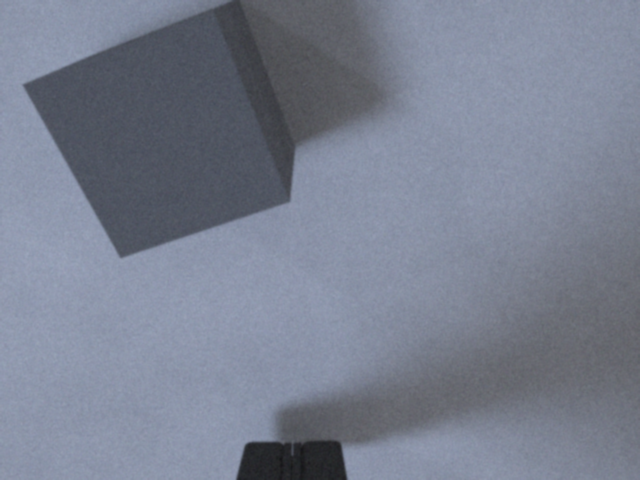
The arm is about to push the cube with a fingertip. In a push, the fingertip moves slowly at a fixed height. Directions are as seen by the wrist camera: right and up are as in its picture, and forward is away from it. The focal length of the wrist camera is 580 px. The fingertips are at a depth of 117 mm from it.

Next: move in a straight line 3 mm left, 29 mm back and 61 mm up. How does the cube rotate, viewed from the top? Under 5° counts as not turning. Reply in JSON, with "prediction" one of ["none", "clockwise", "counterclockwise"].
{"prediction": "counterclockwise"}
